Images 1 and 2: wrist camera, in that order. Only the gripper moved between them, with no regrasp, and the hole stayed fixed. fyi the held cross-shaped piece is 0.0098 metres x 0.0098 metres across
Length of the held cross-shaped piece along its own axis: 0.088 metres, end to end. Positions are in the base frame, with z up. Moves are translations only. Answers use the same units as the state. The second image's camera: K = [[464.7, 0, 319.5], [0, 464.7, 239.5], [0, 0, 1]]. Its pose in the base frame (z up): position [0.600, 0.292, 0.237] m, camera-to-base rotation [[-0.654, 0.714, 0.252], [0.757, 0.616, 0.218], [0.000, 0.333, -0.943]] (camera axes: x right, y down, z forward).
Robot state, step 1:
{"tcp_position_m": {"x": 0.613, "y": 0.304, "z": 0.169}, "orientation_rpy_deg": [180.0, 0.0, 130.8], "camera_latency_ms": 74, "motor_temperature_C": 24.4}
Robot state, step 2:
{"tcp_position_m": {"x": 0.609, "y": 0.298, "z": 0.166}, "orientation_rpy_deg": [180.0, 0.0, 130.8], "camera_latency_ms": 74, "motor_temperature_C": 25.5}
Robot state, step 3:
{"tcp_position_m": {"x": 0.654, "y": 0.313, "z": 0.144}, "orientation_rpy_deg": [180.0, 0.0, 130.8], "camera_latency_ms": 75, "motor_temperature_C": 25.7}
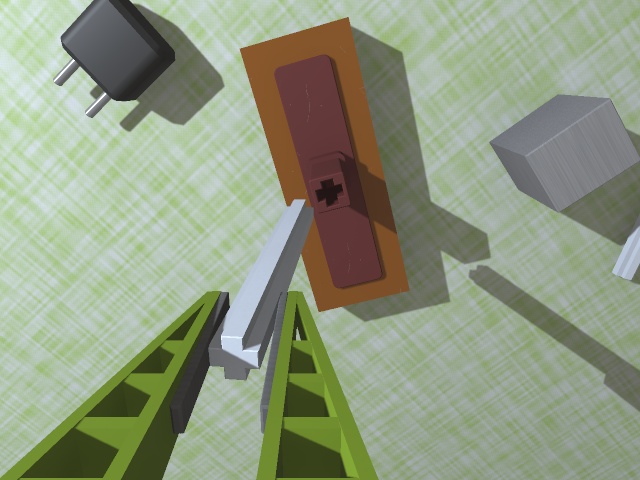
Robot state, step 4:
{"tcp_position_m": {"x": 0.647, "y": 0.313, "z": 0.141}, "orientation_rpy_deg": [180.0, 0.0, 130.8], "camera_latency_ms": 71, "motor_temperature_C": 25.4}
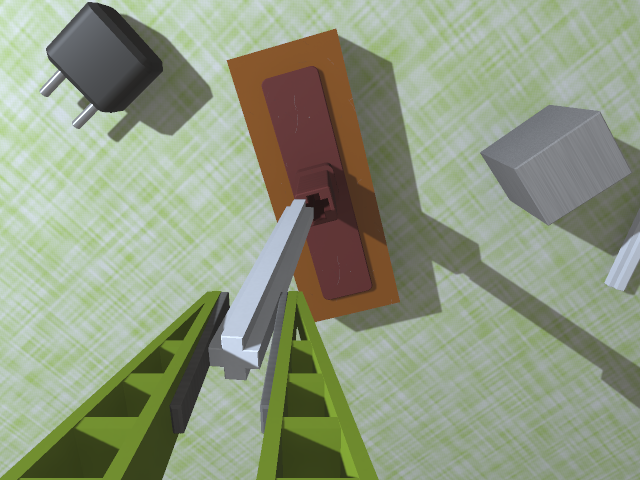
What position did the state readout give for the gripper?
{"x": 0.647, "y": 0.313, "z": 0.141}
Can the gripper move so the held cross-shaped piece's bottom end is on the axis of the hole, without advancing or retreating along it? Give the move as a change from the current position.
{"x": -0.003, "y": 0.005, "z": 0.000}
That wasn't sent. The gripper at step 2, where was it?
{"x": 0.609, "y": 0.298, "z": 0.166}
